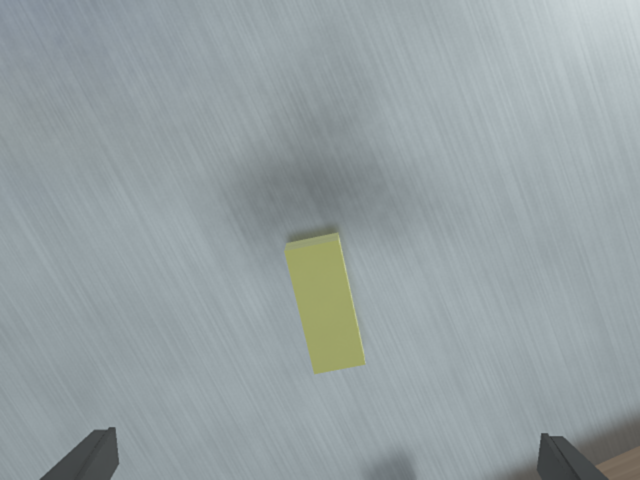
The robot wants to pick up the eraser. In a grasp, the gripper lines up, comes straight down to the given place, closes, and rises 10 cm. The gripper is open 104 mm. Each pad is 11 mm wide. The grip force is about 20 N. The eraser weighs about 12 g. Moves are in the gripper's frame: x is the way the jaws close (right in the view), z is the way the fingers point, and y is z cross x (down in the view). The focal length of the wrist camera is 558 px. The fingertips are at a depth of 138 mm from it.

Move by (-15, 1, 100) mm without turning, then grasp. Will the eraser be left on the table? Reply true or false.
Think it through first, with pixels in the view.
Open fingertips: (168, 302) and (415, 304)
Their height above the table: 5 mm
Way in: clear.
The fingers overlap it by 7 mm from their tips.
Width at the pads: 22 mm
Once gripped, the pads press on it head-on.
Weight: about 12 g
Center of mass: (326, 304), 0 mm horizontally from the middle of where it's gripped
The pads can hold that.
Answer: false
